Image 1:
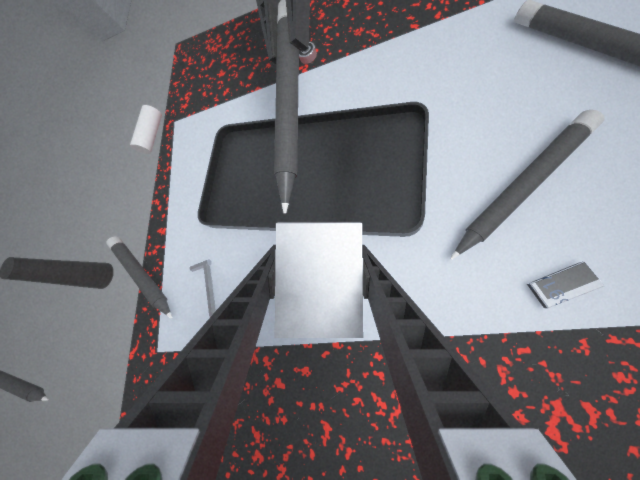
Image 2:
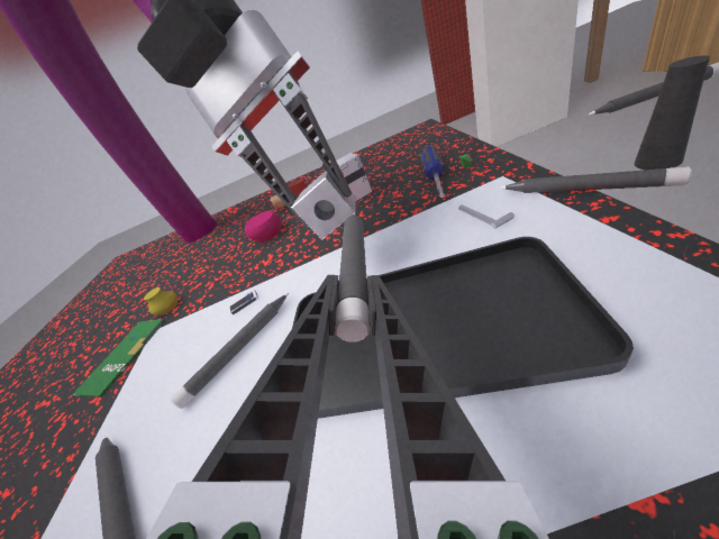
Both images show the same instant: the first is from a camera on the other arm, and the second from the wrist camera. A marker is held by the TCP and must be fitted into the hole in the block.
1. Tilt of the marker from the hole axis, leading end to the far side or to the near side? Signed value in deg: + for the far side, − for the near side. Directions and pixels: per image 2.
-0.8
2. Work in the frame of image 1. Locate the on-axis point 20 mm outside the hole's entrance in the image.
[317, 187]
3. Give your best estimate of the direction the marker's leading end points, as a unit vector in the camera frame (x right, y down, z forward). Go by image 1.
[-0.01, 1.00, -0.09]
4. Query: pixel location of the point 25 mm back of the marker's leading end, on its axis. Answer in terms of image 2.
[353, 226]
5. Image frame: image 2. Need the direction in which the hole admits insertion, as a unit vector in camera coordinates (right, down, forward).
[-0.01, -0.50, 0.87]
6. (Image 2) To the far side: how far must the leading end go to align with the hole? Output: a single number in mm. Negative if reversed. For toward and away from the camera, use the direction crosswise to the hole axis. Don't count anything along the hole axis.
5
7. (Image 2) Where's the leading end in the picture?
[353, 214]
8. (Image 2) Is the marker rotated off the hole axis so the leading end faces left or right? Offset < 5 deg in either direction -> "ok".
ok
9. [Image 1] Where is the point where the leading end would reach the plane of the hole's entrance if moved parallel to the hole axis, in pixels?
[284, 231]
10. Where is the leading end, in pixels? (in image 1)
[284, 213]
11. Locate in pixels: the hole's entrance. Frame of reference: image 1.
[317, 227]
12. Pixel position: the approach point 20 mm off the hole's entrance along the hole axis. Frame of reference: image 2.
[321, 219]
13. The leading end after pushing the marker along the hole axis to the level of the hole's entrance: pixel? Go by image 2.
[353, 210]
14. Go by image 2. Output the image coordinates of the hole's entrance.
[324, 210]
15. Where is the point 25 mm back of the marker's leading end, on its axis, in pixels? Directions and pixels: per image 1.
[285, 169]
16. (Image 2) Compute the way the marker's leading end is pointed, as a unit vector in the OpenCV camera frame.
[-0.01, -0.51, 0.86]
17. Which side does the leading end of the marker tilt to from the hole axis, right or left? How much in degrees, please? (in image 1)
Left, 0.5 deg
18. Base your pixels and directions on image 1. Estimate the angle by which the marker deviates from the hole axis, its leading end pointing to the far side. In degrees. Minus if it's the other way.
-0.7
